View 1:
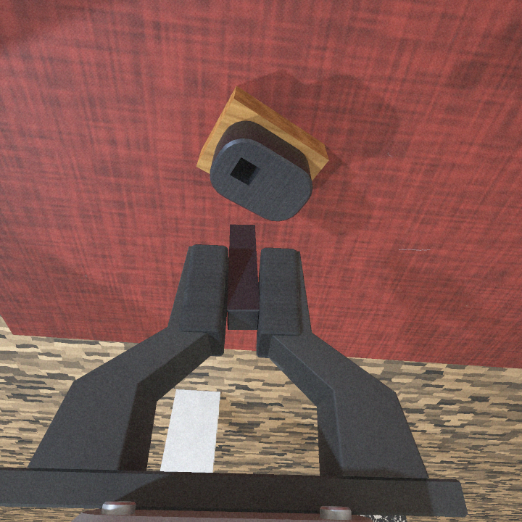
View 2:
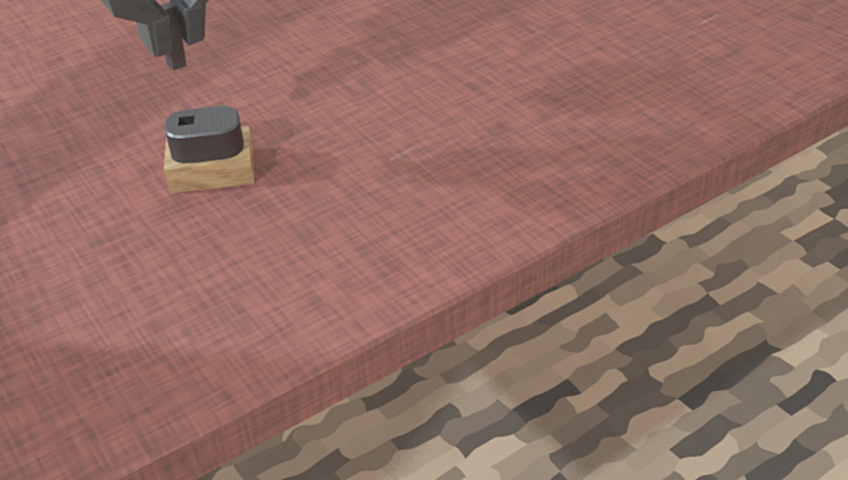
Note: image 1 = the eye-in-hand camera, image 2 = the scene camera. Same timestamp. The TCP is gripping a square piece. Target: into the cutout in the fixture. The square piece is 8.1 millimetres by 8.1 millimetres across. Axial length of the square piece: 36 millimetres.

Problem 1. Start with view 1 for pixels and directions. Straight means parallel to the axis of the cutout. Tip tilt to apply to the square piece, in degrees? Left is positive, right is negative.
-3°
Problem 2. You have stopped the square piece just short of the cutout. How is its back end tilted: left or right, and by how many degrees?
Right, 3°
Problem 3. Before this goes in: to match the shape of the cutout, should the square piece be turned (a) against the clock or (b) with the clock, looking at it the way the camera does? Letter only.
b
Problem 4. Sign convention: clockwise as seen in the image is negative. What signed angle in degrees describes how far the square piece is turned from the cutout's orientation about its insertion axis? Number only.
29
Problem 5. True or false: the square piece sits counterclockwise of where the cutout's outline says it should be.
True.
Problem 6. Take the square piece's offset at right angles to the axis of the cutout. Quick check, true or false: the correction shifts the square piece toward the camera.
True
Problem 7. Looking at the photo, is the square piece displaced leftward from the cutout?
No
